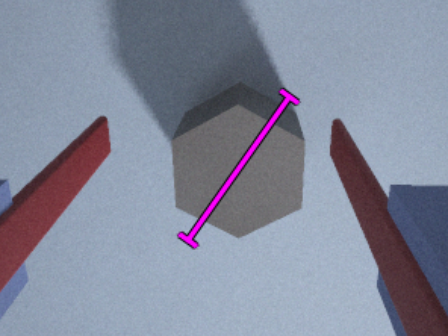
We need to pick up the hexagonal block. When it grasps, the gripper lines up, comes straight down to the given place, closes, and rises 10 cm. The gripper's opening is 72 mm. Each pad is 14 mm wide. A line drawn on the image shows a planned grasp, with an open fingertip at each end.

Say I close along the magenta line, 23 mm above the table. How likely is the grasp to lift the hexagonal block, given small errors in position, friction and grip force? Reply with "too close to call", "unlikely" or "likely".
likely
